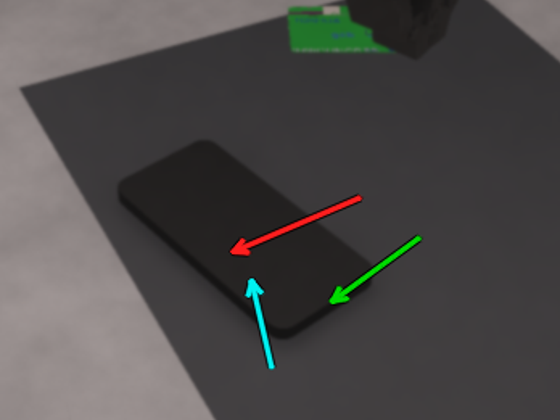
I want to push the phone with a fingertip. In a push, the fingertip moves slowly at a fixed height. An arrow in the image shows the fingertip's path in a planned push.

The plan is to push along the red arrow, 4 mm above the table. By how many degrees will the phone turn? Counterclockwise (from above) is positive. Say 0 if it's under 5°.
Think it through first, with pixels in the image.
The push goes from (359, 198) to (233, 251).
In the image, it goes mostly left.
The center of mass is at (240, 231).
The push's line passes below the center of mass.
Pushing left, below the center of mass, turns it clockwise.
Answer: -25
